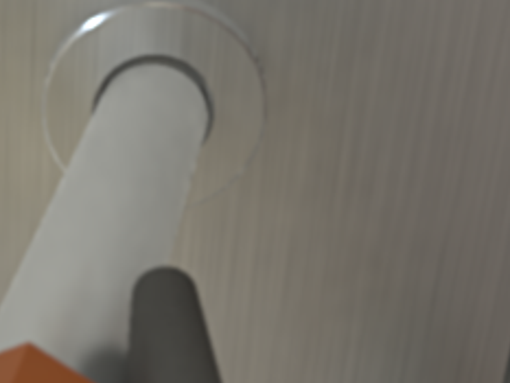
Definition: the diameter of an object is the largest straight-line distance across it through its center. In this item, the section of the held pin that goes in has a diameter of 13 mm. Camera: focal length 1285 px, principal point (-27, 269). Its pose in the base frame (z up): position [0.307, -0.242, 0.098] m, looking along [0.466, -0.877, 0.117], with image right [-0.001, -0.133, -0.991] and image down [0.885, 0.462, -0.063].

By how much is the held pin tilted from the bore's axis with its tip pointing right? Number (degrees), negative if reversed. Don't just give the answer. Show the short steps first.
Tip at (152, 115)
50 mm back along its center line: (69, 334)
If it were straight, that would be at (146, 325)
The difference has a component of 76.8 px left
At about 11.7 px/mm, that's 76.8 / 11.7 = 6.6 mm
Its tail end leans asin(6.6 / 50) = 8° that way, so its tip points right
So: +8
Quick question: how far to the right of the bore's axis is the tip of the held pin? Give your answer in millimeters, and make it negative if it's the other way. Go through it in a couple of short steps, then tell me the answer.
Tip at (152, 115), bore at (153, 112)
Gap along the axis ≈ 1.0 mm
Pushed straight in, it lands at (152, 112)
Its miss has a component of 0.3 px left
Scale that way ≈ 8.41 px/mm
Offset = 0.3 / 8.41 = 0.0 mm
So: 0.0
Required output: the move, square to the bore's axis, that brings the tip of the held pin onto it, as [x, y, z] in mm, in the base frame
[0.0, 0.0, 0.0]
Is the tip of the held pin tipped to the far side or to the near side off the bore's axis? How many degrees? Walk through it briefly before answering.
Tip at (152, 115)
50 mm back along its center line: (69, 334)
If it were straight, that would be at (146, 325)
The difference has a component of 14.2 px to the far side
At about 10.06 px/mm, that's 14.2 / 10.06 = 1.4 mm
Its tail end leans asin(1.4 / 50) = 2° that way, so its tip points to the near side
So: Near side, 2 deg
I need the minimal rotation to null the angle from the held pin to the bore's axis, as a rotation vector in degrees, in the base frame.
[-7, 0, 2]
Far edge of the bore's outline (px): (151, 164)
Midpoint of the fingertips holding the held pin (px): (7, 367)
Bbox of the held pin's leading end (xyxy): [99, 64, 207, 165]
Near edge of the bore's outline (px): (154, 59)
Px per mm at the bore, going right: 8.4
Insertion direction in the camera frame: [0.13, -0.46, 0.88]
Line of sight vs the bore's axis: 21 deg
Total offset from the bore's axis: 0.0 mm
